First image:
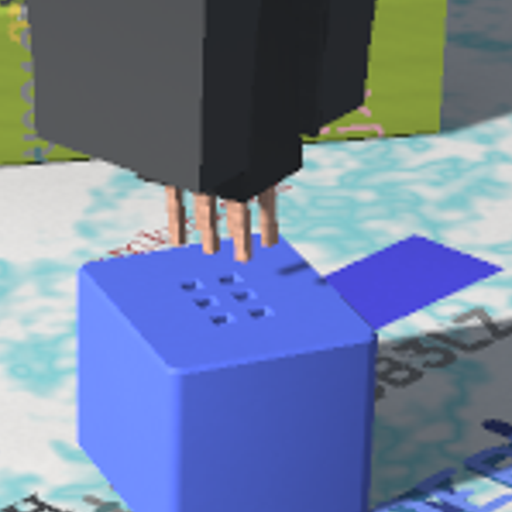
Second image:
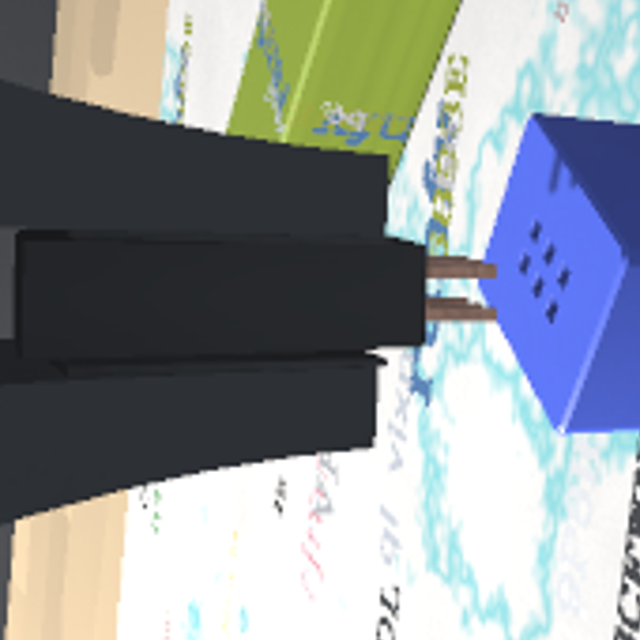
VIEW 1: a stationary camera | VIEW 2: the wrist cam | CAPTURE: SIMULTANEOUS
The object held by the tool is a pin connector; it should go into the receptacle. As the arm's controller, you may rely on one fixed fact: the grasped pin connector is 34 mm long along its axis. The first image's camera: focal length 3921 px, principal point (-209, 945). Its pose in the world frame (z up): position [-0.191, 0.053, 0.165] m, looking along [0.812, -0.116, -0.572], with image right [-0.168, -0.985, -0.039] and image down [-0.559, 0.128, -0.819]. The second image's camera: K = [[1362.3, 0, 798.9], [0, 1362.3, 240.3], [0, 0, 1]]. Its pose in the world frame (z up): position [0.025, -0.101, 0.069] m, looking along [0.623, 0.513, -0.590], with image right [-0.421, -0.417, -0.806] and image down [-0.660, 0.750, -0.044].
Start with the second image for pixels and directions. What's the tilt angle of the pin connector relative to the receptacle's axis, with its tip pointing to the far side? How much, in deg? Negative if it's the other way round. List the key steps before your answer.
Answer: If it were straight, the pin connector would be seen about 67° from end-on
It's seen about 72° from end-on
Its rear end leans 72 - 67 = 5° to the far side, so its tip points to the near side
Answer: -5
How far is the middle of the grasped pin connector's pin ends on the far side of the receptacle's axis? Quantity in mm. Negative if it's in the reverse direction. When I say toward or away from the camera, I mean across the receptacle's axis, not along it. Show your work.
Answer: The second image: tip at (481, 288), receptacle at (542, 269)
The first image: tip at (224, 243), receptacle at (225, 297)
Let g be the gap along the axis, d the offset away from the second image's camera, and s the offset downward in the second image
s ≈ 1.8 mm
In the second image it looks 5.0 mm out along the axis: 0.9 g + 0.43 d = 5.0
In the first image it looks -0.2 mm across the axis (right is positive): -0.84 d - 0.54 s = -0.2
Solving: g = 6.0 mm, d = -0.9 mm
Answer: -0.9
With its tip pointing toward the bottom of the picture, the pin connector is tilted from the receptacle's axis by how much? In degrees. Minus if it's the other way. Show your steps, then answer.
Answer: Tip at (481, 288)
30 mm back along its center line: (72, 291)
If it were straight, that would be at (77, 278)
The difference has a component of 13.7 px toward the bottom of the picture
At about 14.12 px/mm, that's 13.7 / 14.12 = 1.0 mm
Its rear end leans asin(1.0 / 30) = 2° that way, so its tip points toward the top of the picture
Answer: -2
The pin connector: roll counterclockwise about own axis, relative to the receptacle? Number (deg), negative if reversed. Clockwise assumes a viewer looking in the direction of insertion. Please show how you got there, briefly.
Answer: Across its tip, its midline runs from (480, 315) to (482, 260)
Matched to the receptacle, that would run from (476, 310) to (486, 265)
So it's rolled about 30° counterclockwise
Answer: 30
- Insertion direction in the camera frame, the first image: [0.04, 0.82, 0.57]
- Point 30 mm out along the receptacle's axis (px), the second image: (167, 256)
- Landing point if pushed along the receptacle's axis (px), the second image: (546, 289)
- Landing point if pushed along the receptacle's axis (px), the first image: (222, 308)
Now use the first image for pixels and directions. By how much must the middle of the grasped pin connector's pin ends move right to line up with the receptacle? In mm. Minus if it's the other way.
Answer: 0.2
